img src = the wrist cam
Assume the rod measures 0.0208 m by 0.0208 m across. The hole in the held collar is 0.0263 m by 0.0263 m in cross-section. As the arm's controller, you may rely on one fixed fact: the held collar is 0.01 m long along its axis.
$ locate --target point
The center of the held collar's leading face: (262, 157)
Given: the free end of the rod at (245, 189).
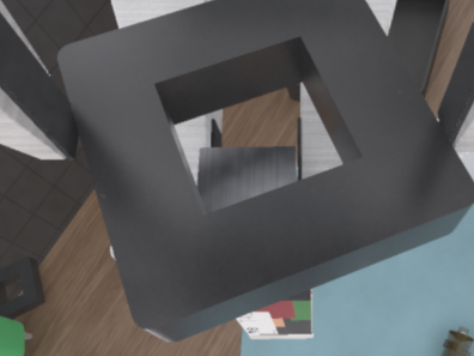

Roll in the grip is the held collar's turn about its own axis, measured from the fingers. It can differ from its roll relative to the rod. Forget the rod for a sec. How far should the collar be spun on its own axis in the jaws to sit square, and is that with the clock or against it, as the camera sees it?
21 degrees with the clock
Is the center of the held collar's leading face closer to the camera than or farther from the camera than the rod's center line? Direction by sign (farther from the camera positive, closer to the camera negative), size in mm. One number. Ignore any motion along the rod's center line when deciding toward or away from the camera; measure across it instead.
-1.3
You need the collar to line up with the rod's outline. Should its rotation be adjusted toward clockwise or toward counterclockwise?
It should be adjusted toward clockwise.
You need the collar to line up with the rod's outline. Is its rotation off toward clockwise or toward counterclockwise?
It's off toward counterclockwise.
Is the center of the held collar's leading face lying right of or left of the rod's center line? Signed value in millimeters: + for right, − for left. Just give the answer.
4.8
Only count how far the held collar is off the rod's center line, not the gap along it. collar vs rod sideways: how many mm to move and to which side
4.8 mm, left
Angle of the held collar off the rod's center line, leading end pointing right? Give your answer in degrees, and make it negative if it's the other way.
0
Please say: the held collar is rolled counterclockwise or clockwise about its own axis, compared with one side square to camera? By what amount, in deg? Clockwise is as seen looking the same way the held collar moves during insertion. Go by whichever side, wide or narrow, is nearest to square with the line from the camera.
Counterclockwise, 10°
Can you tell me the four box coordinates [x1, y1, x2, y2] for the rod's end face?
[192, 146, 295, 235]
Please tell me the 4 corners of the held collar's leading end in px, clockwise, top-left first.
(85, 93), (339, 11), (462, 229), (163, 348)
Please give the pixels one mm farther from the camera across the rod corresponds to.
4.2
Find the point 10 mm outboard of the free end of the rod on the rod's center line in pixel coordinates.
(237, 161)
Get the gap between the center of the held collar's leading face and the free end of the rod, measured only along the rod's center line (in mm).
11.4 mm
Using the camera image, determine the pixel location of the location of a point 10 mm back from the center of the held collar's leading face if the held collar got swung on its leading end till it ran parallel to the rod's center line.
(255, 121)
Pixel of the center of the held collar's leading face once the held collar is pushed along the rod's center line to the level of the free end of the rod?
(269, 189)
